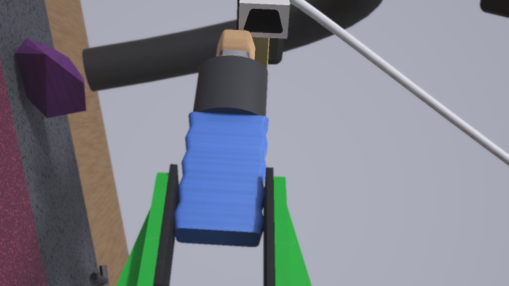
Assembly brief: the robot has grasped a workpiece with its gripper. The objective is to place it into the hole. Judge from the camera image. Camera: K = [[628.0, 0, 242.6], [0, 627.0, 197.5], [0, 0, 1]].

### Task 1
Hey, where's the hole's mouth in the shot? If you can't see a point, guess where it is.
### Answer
(263, 21)
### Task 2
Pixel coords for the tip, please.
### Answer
(236, 38)
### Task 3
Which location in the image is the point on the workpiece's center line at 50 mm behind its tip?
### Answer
(224, 162)
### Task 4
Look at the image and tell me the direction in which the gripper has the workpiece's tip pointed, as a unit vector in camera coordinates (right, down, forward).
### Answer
[0.06, -0.80, 0.60]
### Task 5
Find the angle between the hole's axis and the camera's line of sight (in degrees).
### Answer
20°
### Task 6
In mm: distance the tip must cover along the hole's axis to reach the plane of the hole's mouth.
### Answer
1.2 mm
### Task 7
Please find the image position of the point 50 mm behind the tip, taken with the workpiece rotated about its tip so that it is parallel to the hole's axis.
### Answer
(227, 115)
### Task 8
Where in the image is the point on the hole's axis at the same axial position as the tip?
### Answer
(263, 22)
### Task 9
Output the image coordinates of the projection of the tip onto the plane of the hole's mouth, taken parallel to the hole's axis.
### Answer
(236, 37)
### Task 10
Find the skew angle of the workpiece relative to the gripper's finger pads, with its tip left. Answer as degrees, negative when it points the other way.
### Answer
-2
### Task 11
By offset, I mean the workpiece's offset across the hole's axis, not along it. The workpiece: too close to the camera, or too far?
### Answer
Too far
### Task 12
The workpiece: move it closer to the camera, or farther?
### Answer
Closer
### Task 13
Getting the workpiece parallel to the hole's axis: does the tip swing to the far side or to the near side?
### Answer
far side
